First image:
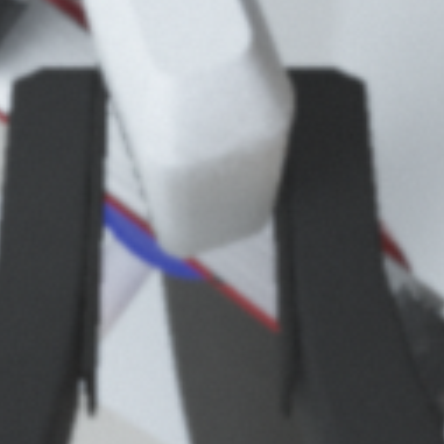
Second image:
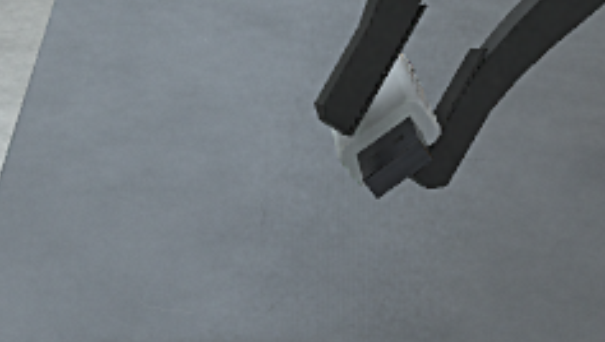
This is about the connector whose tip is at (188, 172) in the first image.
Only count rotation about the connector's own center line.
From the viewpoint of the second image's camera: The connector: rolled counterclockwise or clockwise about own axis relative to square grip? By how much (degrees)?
clockwise, 19°

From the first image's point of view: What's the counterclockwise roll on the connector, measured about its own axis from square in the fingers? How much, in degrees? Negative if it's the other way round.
19

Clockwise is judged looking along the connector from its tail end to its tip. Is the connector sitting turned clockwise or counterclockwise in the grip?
counterclockwise

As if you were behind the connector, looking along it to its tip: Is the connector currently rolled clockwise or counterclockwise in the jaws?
counterclockwise
